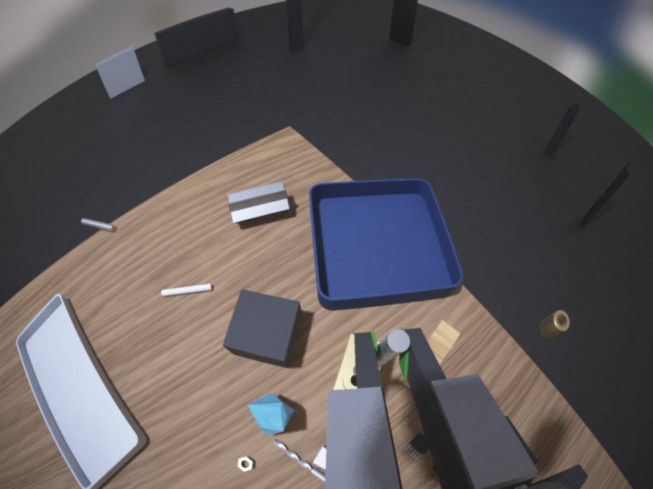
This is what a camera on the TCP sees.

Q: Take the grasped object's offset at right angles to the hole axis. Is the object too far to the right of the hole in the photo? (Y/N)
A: N

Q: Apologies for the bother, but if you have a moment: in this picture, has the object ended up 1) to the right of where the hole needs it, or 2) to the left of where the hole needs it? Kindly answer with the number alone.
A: 2

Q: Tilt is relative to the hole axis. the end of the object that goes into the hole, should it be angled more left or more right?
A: right
